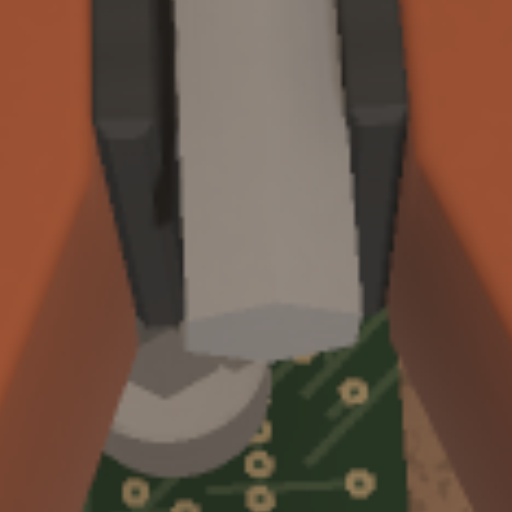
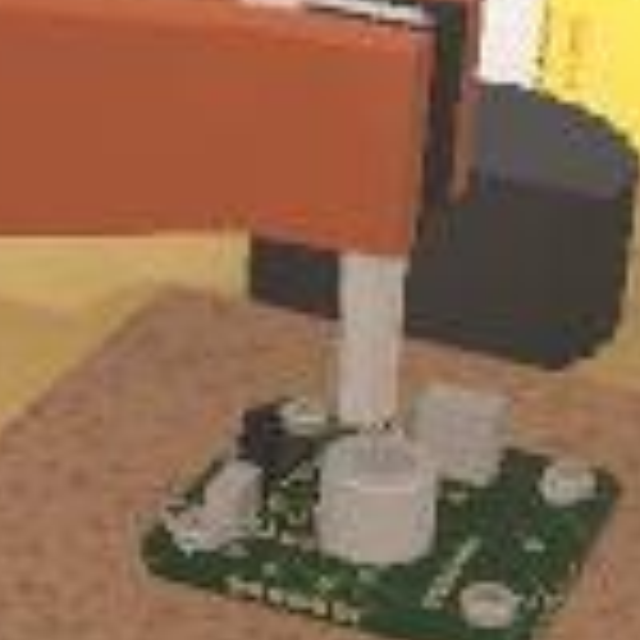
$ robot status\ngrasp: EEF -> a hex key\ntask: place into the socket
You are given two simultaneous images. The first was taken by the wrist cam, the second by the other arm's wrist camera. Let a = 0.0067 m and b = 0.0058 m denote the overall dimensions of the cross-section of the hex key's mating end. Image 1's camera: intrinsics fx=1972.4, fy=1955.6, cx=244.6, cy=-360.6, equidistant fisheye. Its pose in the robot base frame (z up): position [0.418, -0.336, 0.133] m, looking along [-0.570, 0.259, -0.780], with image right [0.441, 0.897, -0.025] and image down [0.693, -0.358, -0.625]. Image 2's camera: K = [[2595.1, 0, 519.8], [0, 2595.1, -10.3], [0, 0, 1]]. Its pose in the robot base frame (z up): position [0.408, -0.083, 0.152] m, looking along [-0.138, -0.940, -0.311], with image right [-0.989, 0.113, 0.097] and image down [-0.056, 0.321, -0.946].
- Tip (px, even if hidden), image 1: [231, 319]
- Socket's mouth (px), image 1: [164, 343]
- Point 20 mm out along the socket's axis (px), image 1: [140, 222]
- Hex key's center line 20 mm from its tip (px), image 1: [239, 185]
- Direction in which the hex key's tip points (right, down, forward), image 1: [-0.02, 0.62, 0.78]
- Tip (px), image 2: [364, 414]
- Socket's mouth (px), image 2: [381, 458]
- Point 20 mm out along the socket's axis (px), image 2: [397, 285]
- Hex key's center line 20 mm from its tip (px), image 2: [375, 239]
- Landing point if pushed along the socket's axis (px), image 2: [358, 473]
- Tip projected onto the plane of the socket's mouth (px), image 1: [235, 355]
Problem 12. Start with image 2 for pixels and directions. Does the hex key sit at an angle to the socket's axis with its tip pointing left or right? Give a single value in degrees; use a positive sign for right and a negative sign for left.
1
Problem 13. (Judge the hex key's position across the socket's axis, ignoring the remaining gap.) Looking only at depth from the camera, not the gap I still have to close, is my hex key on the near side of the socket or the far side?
It's on the near side.
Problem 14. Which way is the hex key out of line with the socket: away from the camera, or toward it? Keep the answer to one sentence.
It is out of line toward the camera.
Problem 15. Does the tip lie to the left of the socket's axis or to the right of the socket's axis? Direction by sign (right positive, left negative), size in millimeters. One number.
-2
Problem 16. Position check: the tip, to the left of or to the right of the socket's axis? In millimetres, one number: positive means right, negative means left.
-2
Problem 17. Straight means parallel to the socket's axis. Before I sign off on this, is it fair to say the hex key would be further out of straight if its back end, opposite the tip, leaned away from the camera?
No
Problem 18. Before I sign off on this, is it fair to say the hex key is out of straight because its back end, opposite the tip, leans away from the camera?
No
